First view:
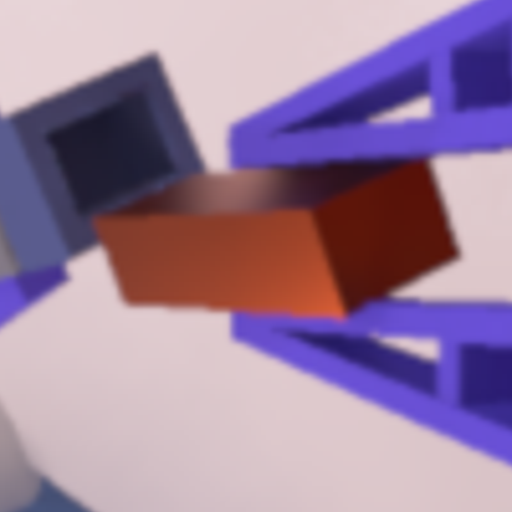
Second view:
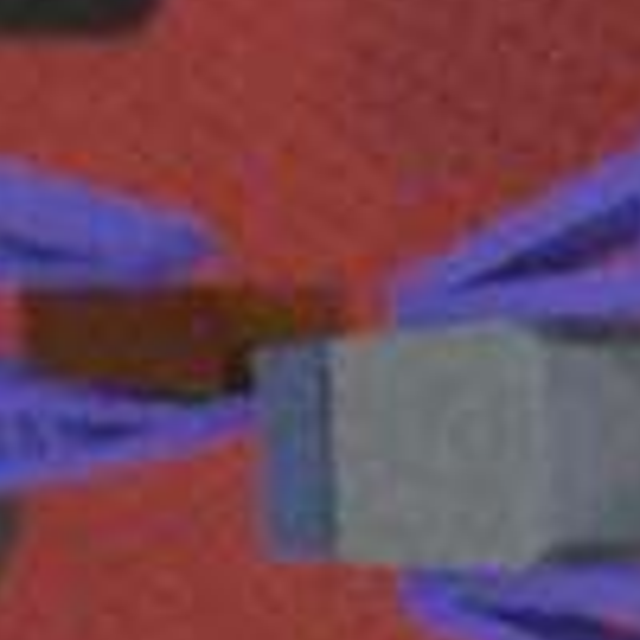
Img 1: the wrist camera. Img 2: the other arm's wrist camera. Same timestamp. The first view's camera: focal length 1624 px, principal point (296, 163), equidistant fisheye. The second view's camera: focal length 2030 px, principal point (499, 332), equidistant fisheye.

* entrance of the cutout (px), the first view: (115, 152)
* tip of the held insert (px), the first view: (160, 238)
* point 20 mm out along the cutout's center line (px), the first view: (274, 97)
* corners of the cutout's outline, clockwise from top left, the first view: (47, 132), (145, 88), (180, 171), (84, 218)
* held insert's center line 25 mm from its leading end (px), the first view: (367, 235)
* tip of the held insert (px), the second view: (289, 340)
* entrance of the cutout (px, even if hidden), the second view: (364, 450)
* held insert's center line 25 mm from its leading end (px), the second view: (91, 331)
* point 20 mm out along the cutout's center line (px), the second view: (215, 454)
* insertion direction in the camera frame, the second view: [0.55, -0.06, -0.83]
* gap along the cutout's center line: 4.7 mm
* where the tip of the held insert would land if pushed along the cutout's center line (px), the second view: (326, 336)
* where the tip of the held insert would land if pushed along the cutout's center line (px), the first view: (127, 246)
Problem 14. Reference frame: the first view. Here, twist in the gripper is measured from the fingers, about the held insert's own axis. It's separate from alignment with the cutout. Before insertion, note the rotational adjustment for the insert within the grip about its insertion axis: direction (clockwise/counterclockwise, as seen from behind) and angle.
Clockwise, 20°
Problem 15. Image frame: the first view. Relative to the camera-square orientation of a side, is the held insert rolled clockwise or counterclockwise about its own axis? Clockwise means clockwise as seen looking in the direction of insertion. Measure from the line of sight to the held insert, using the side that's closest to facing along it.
counterclockwise
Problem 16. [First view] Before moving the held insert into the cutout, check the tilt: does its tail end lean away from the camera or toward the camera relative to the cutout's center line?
toward
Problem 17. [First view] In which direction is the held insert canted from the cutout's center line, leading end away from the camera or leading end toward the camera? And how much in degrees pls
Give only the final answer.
away, 5°
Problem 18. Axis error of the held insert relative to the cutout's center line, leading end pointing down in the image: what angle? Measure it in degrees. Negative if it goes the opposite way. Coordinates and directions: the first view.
-6
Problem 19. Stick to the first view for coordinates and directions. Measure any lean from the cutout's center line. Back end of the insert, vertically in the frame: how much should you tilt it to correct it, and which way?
6°, up
